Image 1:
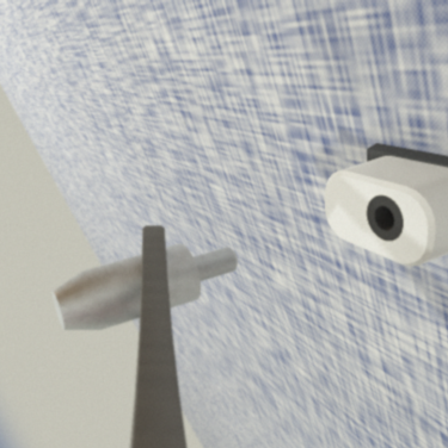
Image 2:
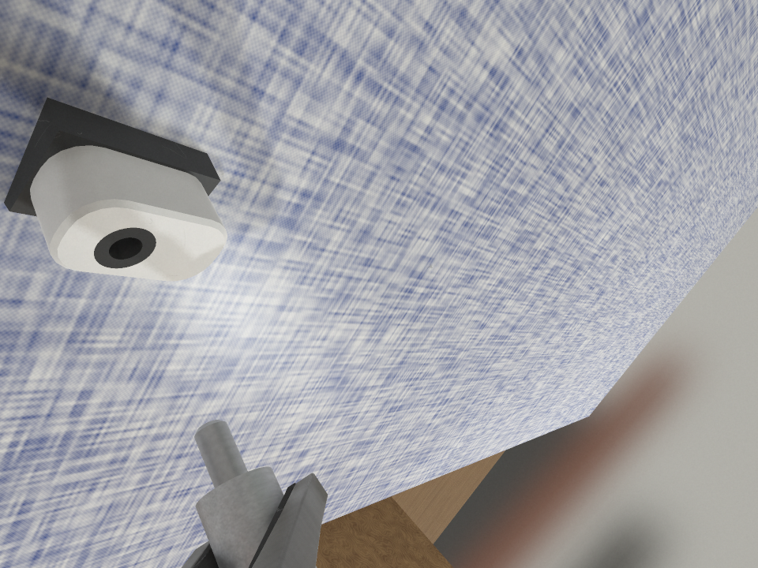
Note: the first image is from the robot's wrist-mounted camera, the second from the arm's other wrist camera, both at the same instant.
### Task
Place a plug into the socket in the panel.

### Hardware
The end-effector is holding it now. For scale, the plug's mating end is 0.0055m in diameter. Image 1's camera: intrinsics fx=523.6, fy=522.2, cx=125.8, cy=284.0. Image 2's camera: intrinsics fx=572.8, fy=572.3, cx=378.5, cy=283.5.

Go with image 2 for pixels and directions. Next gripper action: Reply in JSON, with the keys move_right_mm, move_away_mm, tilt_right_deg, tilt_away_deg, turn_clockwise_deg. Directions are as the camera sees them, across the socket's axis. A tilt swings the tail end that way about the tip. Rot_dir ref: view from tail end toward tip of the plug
{"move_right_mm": -1.1, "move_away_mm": -3.0, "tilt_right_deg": 1, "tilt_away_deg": -2, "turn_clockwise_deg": 0}
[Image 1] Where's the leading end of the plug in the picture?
[233, 258]
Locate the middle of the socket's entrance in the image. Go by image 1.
[384, 218]
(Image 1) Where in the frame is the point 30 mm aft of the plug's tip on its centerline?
[102, 297]
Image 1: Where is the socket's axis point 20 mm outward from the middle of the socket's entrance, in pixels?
[311, 244]
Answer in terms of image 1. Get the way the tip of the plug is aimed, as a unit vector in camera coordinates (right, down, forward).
[0.93, -0.28, 0.23]
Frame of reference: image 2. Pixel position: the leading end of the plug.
[208, 425]
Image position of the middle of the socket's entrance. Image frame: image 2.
[125, 248]
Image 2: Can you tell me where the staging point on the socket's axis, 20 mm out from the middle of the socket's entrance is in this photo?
[162, 333]
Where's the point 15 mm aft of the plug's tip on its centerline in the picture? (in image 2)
[244, 511]
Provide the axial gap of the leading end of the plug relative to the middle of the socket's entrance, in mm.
38 mm
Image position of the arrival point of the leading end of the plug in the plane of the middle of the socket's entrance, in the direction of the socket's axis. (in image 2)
[135, 255]
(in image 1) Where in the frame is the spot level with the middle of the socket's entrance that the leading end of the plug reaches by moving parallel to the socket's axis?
[375, 209]
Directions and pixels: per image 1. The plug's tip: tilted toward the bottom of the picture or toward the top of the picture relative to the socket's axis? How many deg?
down, 2 deg
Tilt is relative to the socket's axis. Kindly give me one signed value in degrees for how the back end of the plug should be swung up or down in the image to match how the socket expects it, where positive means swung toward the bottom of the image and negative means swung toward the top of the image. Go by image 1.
+2°
